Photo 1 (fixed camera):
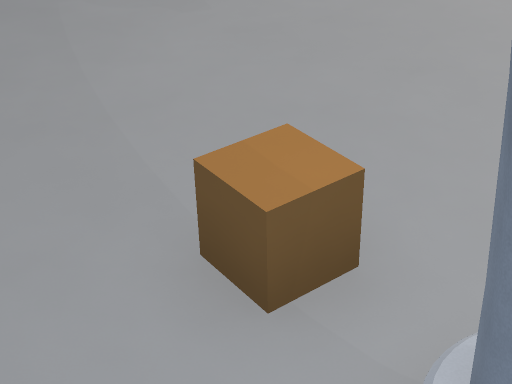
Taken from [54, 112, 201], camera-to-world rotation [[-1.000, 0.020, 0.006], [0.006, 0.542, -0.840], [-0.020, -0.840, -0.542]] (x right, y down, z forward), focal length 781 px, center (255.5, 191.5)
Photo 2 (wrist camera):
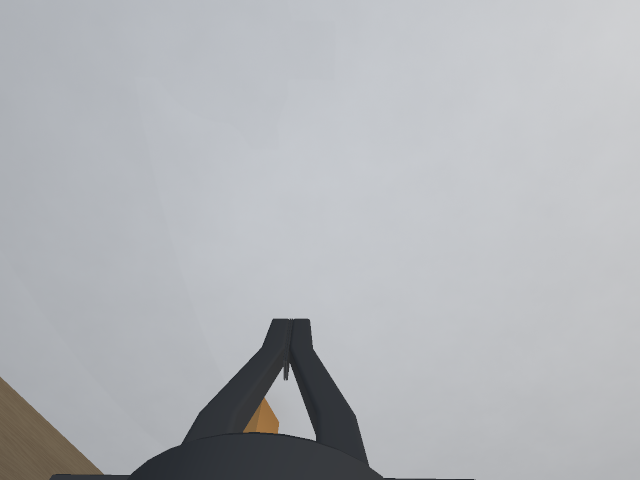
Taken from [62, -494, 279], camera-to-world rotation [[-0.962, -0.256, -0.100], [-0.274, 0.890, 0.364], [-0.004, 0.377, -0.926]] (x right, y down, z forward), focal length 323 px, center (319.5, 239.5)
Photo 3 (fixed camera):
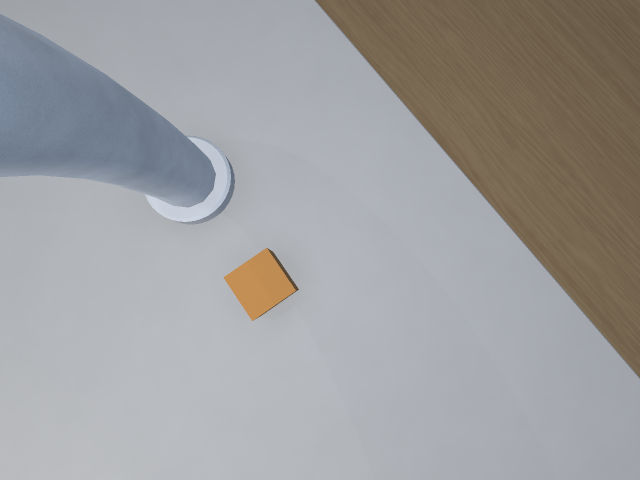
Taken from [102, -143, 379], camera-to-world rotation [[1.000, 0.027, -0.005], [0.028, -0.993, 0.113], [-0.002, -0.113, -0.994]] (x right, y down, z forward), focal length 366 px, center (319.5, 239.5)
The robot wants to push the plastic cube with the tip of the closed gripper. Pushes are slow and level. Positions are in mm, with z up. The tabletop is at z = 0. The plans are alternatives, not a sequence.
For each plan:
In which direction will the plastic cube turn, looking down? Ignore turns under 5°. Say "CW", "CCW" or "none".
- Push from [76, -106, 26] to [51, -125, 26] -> CCW
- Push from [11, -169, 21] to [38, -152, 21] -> none
